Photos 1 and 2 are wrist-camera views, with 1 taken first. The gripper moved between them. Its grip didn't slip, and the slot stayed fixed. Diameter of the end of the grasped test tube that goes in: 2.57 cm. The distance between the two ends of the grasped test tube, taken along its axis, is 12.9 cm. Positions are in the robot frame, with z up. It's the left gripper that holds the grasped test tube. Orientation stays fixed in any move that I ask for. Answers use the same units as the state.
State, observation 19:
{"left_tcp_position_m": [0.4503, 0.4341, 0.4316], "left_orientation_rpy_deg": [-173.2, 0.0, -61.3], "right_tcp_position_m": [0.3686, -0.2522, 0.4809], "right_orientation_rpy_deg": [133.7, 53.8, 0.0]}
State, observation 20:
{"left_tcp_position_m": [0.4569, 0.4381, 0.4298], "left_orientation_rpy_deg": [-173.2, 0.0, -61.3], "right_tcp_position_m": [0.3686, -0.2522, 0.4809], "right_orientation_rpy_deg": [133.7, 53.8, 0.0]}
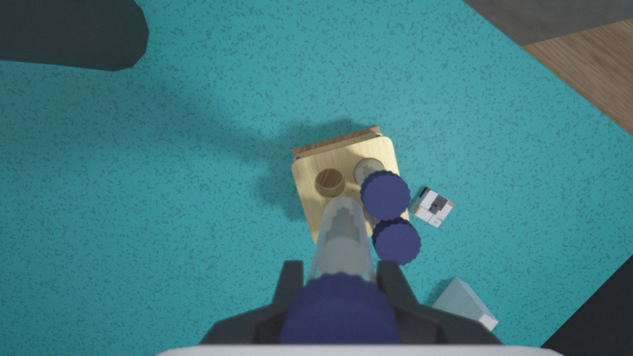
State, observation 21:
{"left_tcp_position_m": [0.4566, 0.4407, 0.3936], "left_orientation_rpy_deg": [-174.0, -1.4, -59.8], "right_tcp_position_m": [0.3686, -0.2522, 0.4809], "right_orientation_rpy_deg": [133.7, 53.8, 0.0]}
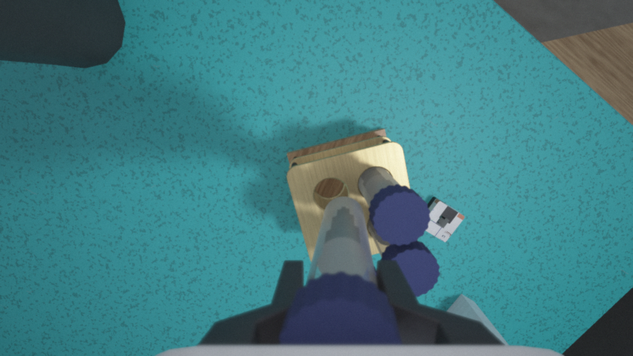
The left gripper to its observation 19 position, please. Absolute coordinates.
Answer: [0.4503, 0.4341, 0.4316]
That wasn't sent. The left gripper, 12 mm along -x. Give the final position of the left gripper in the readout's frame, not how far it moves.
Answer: [0.4446, 0.4407, 0.3936]
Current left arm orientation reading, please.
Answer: [-174.0, -1.4, -59.8]
